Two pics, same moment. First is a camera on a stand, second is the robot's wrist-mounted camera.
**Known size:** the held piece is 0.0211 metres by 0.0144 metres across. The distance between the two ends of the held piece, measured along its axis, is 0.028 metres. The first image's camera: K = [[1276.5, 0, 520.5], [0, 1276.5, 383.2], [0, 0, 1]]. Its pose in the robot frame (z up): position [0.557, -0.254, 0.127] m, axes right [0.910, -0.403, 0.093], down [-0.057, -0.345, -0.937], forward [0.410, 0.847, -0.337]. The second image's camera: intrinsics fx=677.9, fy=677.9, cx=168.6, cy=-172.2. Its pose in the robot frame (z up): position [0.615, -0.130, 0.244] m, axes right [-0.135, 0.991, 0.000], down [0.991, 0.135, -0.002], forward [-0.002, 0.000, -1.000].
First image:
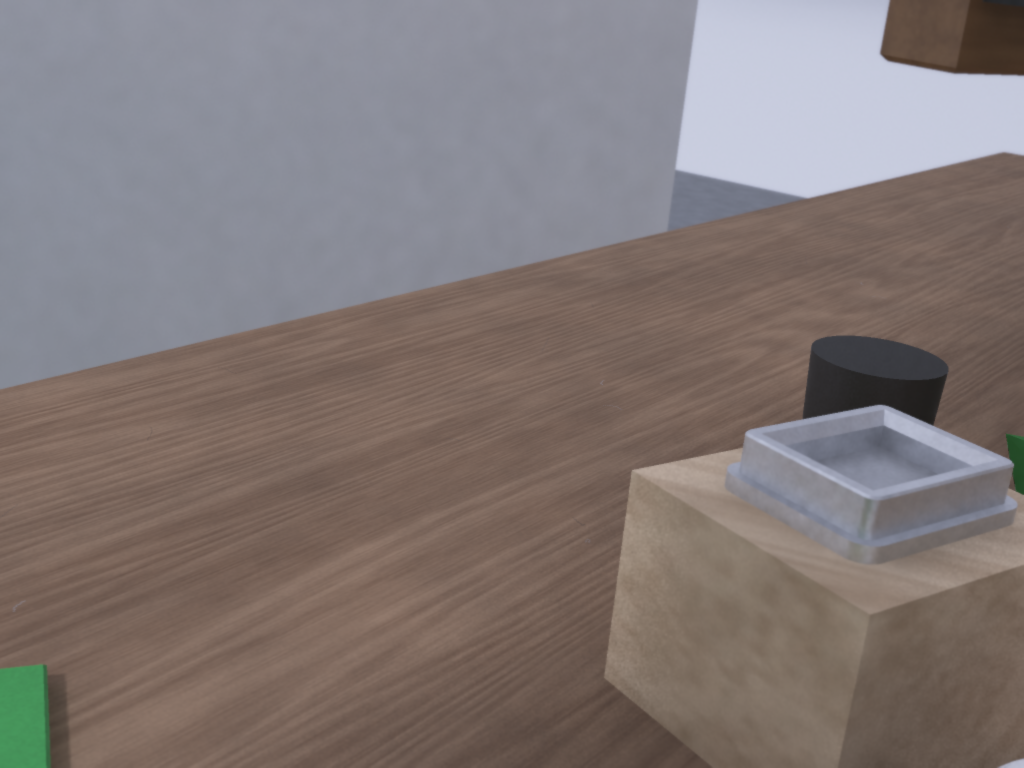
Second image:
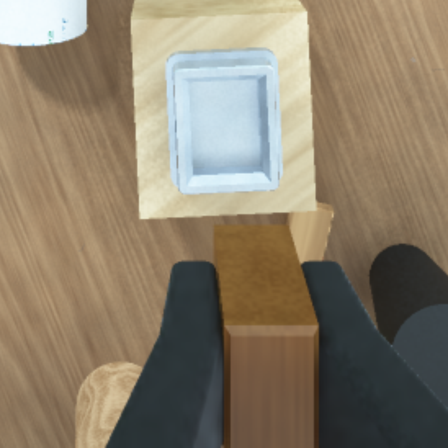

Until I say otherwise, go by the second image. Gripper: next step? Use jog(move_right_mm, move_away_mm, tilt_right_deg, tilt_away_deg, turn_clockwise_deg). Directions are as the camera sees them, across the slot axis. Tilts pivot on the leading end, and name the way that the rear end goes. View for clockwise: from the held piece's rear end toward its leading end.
jog(0.7, -1.0, 0, 0, -3)

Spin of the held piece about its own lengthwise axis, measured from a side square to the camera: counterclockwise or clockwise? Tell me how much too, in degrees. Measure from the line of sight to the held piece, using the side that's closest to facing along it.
10° clockwise

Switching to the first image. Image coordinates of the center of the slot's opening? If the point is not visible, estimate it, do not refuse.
(879,446)

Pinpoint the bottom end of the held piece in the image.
(964,68)

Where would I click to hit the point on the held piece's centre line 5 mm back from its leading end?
(971,34)

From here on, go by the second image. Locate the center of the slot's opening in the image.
(226,130)

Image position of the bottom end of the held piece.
(250,276)

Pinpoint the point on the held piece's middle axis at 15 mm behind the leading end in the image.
(260,334)

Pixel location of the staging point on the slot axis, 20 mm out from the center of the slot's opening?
(232,165)

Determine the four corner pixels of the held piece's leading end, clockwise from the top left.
(218,226), (282,226), (283,326), (218,326)

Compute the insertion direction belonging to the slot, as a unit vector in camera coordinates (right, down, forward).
[0.00, 0.00, 1.00]

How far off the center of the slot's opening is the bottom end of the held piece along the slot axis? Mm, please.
61.2 mm

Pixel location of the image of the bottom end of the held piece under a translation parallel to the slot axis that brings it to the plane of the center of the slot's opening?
(224,134)

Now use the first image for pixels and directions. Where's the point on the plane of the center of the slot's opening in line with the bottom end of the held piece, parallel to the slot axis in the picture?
(886,446)
